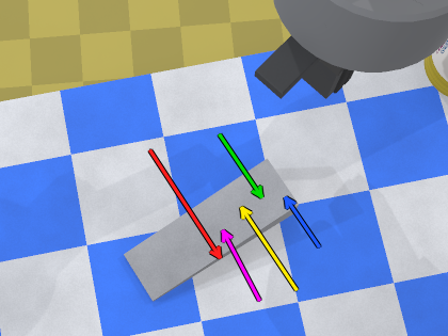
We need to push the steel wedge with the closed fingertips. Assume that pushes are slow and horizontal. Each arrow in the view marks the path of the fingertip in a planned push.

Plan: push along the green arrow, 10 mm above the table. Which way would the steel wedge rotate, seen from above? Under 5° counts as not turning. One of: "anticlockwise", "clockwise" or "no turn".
clockwise
